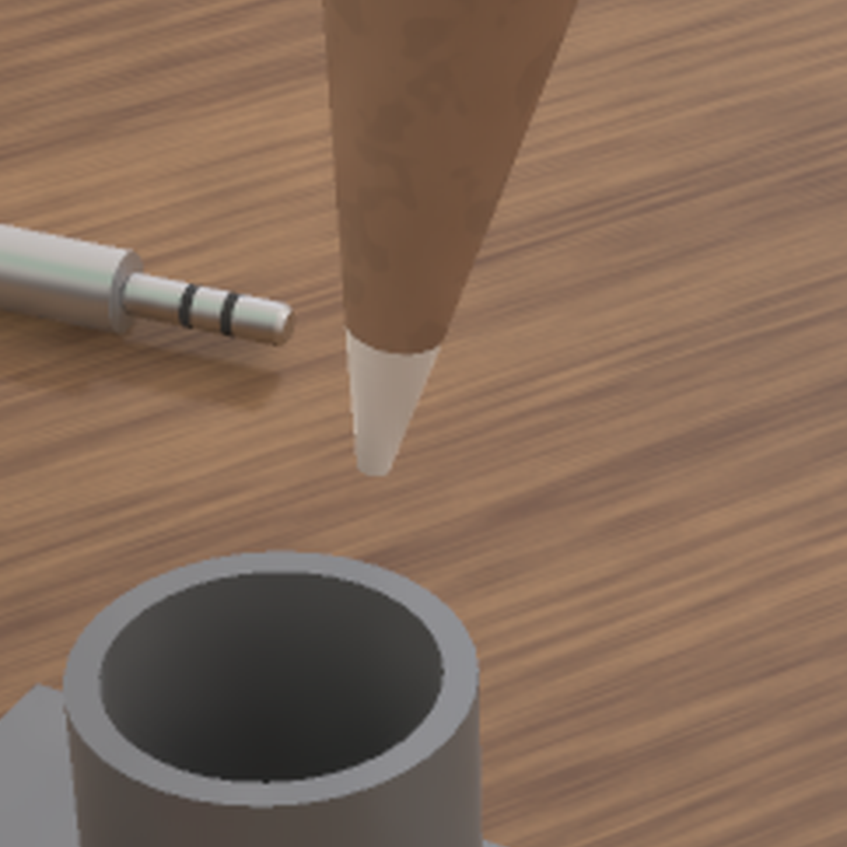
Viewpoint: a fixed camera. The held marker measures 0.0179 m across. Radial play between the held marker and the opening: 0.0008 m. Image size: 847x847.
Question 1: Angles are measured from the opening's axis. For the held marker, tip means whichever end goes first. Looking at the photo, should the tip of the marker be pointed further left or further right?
It should be pointed further right.

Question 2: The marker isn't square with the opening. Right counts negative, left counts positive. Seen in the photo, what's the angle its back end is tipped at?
-9°

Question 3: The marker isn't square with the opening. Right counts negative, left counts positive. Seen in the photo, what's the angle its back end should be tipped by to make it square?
9°

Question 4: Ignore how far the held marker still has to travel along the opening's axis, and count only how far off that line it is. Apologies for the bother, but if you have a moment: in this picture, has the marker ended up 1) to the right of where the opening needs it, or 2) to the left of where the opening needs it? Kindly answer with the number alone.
1

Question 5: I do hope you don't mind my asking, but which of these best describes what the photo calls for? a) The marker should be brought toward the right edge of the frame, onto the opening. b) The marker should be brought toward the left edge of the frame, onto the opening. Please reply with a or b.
b

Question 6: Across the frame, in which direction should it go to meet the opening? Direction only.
left
